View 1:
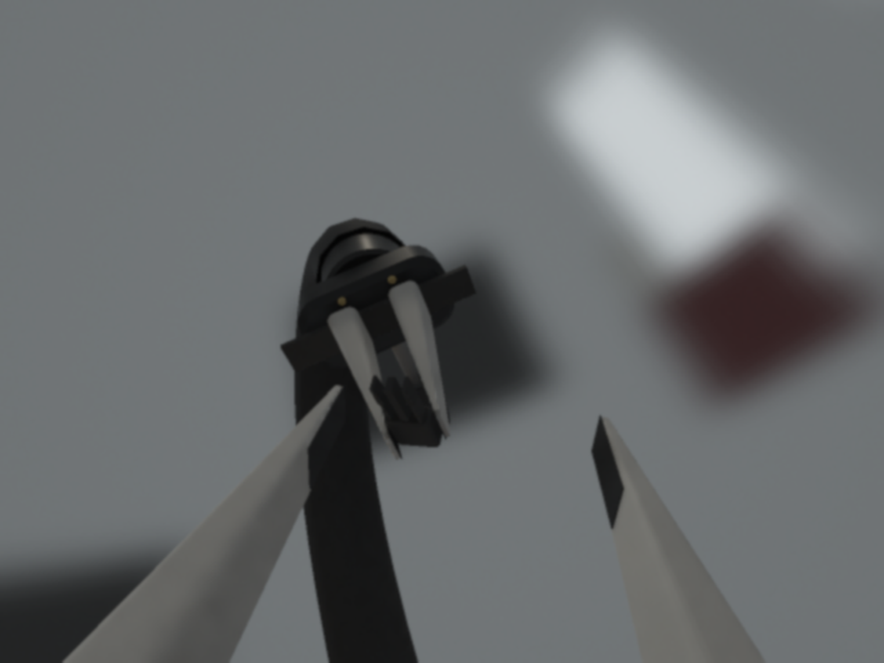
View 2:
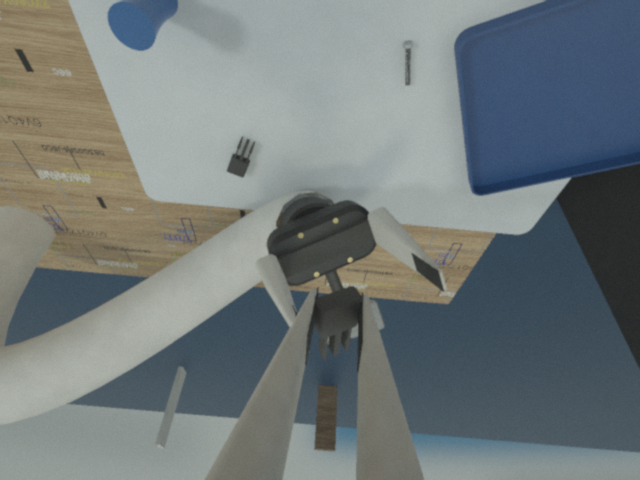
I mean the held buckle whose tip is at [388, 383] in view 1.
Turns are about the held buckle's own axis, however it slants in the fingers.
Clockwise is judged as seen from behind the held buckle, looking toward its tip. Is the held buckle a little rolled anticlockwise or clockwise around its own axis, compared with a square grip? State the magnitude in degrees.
31° anticlockwise
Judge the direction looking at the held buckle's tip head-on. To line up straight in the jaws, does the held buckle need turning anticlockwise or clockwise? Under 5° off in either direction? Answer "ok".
anticlockwise
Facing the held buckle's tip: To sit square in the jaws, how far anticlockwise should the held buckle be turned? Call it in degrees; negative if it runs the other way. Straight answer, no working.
31
